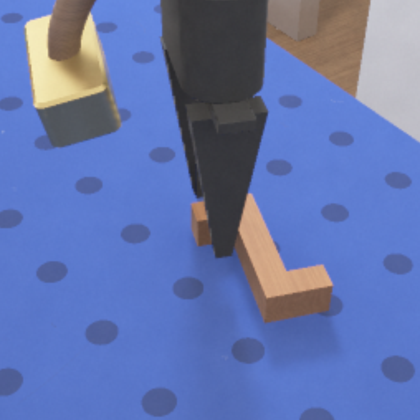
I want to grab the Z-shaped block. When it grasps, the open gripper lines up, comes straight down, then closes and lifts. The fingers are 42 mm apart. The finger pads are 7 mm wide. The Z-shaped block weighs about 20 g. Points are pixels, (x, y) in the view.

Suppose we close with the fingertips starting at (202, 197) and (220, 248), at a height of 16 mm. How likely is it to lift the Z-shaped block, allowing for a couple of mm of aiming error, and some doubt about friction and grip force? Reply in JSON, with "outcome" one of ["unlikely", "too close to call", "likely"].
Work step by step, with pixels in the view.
Way in: clear.
The fingers overlap it by 3 mm from their tips.
Width at the pads: 14 mm
Once gripped, the pads press on it head-on.
Weight: about 20 g
Center of mass: (257, 255), 37 mm horizontally from the middle of where it's gripped
The pads can hold that.
Answer: {"outcome": "likely"}
